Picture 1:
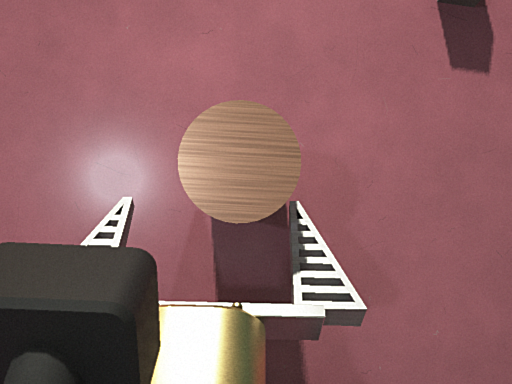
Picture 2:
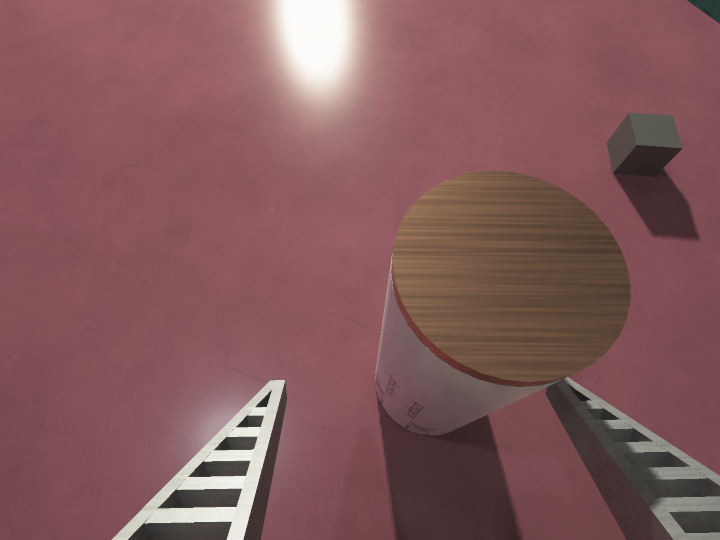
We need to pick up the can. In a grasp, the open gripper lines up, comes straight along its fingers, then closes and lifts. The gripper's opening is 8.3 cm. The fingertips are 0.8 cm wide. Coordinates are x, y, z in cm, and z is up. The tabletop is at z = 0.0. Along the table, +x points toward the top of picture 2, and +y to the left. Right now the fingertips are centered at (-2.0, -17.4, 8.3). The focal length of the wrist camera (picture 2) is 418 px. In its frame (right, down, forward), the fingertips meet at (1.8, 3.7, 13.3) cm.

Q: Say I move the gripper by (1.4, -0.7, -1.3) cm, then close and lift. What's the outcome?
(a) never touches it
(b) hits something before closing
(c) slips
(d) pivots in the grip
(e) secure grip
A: e

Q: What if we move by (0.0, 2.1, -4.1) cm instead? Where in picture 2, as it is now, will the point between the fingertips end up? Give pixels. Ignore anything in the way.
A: (352, 405)

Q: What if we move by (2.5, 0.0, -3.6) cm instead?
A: (403, 343)

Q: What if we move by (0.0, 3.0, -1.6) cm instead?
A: (326, 395)

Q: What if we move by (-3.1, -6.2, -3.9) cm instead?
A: (576, 492)
